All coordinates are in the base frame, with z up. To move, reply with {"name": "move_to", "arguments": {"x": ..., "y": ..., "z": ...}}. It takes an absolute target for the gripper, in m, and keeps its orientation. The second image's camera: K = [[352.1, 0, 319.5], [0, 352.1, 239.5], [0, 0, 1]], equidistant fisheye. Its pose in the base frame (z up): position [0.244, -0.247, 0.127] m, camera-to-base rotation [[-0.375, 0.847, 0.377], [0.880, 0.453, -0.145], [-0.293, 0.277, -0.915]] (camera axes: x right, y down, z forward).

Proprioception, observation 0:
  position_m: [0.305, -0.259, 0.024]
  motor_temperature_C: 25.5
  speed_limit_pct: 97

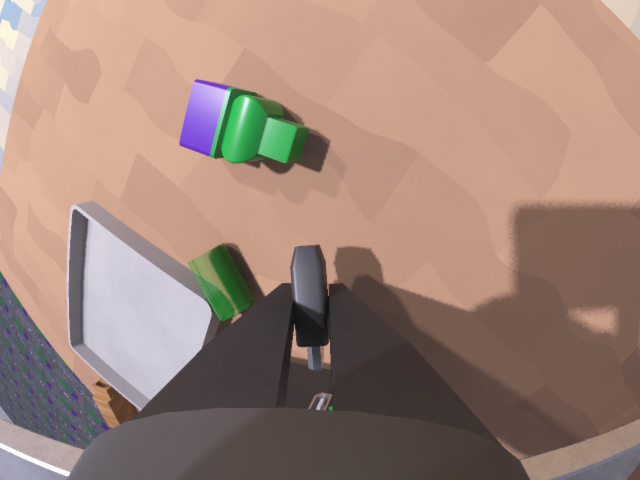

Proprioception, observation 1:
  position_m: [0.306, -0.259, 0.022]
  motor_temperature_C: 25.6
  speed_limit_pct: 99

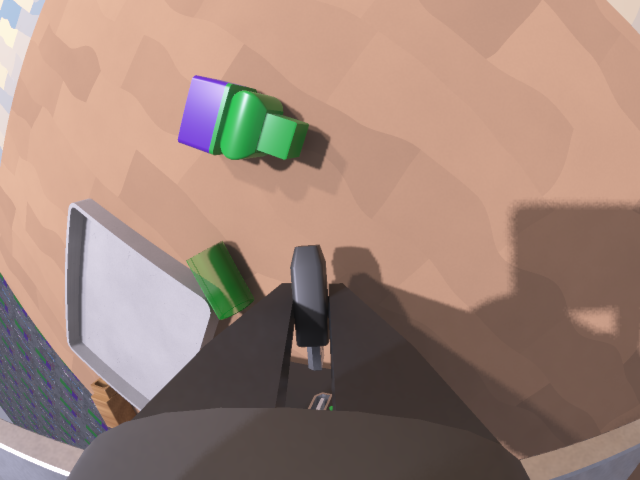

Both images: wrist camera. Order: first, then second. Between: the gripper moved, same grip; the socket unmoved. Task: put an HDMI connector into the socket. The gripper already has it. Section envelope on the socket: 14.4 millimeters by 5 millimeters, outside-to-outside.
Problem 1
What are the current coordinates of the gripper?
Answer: [0.306, -0.259, 0.022]

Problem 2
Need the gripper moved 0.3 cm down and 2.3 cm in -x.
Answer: {"name": "move_to", "arguments": {"x": 0.283, "y": -0.259, "z": 0.019}}

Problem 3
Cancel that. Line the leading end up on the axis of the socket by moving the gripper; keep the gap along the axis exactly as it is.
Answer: {"name": "move_to", "arguments": {"x": 0.306, "y": -0.259, "z": 0.020}}
